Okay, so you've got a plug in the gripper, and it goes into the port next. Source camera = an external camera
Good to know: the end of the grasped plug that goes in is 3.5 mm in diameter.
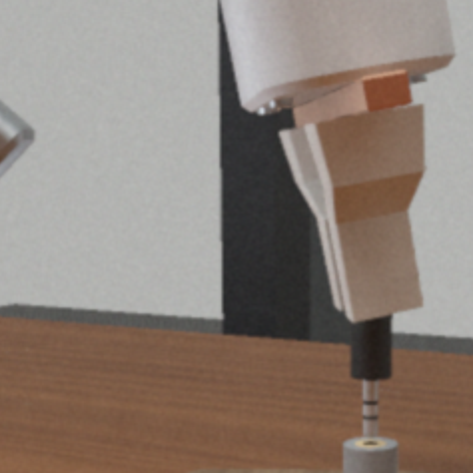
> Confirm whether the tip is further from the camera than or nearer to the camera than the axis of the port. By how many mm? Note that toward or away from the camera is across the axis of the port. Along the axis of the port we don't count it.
0.0 mm
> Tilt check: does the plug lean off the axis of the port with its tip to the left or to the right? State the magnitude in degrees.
0°
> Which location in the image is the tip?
(370, 436)
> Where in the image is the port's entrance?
(370, 443)
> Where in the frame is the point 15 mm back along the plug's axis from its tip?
(371, 372)
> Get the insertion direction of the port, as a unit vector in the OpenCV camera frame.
[-0.01, 0.99, 0.11]
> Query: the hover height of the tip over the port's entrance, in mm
1.6
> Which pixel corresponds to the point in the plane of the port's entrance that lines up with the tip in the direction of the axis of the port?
(370, 443)
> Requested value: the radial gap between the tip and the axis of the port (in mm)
0.0
